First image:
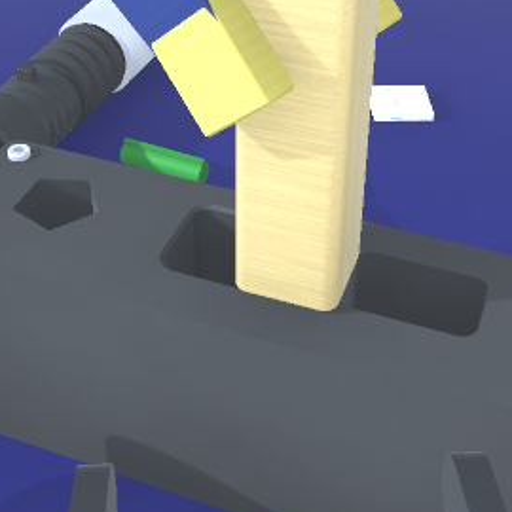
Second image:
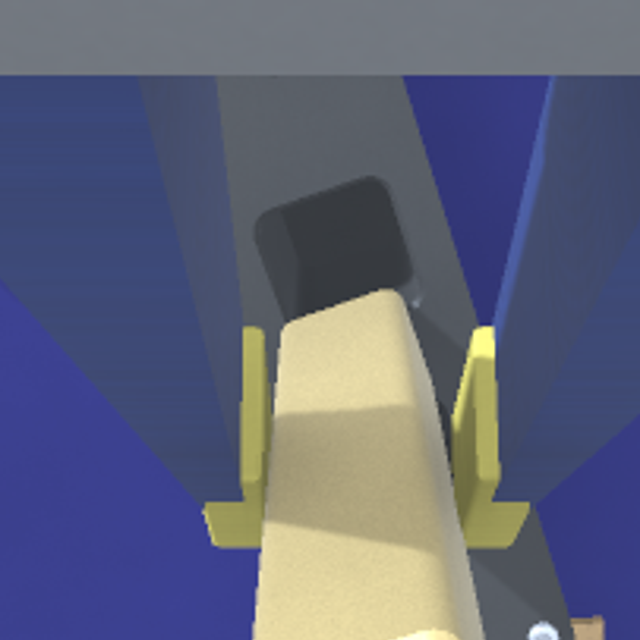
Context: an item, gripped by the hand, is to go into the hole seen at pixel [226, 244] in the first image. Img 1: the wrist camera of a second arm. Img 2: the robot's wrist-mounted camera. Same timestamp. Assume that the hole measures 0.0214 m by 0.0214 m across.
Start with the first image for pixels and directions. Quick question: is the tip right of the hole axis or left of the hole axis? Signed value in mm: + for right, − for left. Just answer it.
+14.8

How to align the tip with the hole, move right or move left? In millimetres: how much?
Left, 14.8 mm

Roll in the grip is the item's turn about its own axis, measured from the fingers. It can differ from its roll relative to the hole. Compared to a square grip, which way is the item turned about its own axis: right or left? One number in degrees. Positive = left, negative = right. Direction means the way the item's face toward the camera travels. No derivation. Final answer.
-19.9

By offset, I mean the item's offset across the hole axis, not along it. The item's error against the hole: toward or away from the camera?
Toward

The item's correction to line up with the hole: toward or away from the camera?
Away
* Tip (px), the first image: (298, 271)
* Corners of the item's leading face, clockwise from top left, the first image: (269, 233), (355, 253), (329, 313), (238, 289)
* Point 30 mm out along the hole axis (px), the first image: (225, 124)
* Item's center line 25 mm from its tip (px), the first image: (302, 170)
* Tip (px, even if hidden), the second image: (357, 361)
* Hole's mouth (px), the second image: (339, 262)
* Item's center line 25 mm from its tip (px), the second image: (361, 417)
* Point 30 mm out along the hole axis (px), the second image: (341, 319)
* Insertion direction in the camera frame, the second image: [0.00, -0.44, 0.90]
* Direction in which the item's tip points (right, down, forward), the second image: [0.00, -0.44, 0.90]
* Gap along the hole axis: 0.1 mm
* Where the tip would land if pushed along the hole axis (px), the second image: (357, 361)
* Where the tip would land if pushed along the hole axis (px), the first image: (298, 271)

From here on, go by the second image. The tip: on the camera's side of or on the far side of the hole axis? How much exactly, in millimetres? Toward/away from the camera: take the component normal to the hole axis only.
Far side, 16.7 mm
